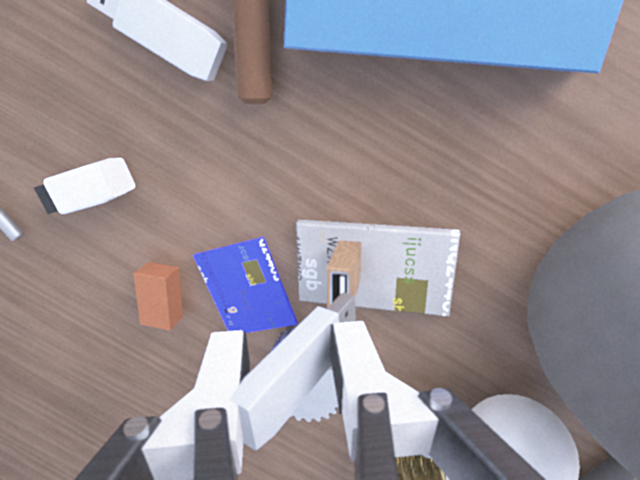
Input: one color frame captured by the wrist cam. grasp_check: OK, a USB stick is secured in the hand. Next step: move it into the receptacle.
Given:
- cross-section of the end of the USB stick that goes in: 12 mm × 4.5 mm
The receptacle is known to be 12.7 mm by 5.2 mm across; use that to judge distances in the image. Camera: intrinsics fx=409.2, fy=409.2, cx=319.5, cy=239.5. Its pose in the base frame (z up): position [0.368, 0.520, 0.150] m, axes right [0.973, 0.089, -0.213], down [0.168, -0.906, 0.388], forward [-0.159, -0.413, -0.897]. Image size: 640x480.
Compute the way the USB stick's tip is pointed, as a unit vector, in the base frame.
[0.35, 0.13, -0.93]

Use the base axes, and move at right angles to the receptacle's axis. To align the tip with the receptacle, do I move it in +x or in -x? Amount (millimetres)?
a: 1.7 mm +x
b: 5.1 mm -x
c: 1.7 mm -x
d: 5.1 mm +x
b

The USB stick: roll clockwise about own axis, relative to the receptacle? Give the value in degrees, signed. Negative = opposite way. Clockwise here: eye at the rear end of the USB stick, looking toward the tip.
-1

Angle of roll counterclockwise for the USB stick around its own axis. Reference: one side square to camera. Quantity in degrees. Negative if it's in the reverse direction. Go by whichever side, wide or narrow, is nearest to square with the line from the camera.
34

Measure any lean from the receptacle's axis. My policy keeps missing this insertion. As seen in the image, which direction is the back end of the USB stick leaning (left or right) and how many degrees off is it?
Left, 19 degrees

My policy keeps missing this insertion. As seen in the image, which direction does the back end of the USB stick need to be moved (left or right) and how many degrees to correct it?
Right, 19 degrees

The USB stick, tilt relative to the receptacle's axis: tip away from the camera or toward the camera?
Toward

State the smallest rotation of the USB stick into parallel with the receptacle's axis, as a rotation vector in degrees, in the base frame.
[-8, 20, 0]

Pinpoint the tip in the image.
(349, 308)

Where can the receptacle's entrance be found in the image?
(339, 290)

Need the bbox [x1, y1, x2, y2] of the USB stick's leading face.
[342, 291, 356, 325]

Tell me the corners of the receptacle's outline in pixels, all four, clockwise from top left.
(332, 273), (347, 274), (346, 306), (332, 305)

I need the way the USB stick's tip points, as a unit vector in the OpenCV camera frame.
[0.55, -0.42, 0.72]

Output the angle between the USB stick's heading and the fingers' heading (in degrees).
39°

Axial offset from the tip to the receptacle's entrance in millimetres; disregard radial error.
10.0 mm

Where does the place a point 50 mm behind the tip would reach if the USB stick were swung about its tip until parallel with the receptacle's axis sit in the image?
(314, 436)

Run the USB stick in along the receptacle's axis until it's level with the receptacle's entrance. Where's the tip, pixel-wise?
(354, 293)
